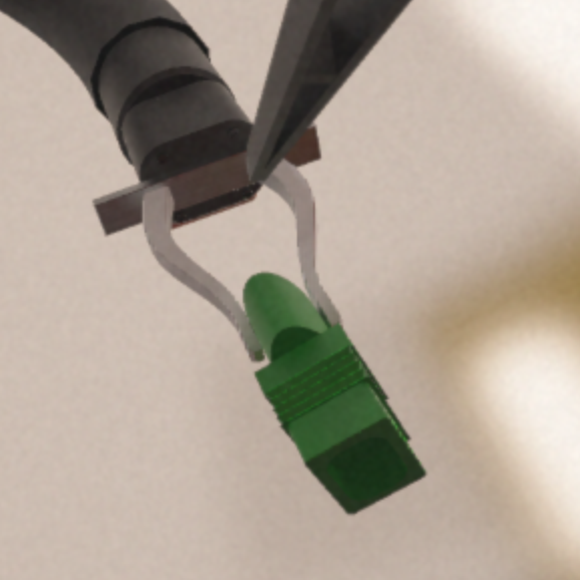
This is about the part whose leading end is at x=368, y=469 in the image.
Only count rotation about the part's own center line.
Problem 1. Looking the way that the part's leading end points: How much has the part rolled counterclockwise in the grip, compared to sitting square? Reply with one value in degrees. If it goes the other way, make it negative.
-16.2
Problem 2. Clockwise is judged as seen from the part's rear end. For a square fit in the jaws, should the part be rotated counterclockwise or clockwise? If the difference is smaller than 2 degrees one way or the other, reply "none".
counterclockwise
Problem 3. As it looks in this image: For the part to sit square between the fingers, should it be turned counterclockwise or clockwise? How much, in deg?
16.2 degrees clockwise
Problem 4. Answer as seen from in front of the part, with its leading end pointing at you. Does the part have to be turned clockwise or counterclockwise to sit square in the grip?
clockwise
